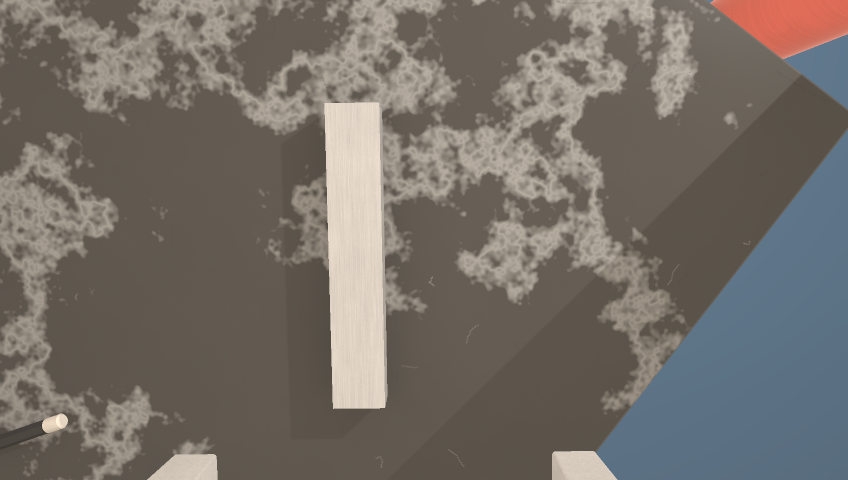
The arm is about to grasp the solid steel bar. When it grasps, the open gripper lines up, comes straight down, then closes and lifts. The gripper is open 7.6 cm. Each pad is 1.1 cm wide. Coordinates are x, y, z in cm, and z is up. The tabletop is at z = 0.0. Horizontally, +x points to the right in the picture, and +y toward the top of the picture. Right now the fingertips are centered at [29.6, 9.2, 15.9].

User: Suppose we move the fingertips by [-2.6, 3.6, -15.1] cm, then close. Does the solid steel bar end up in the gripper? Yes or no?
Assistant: Yes
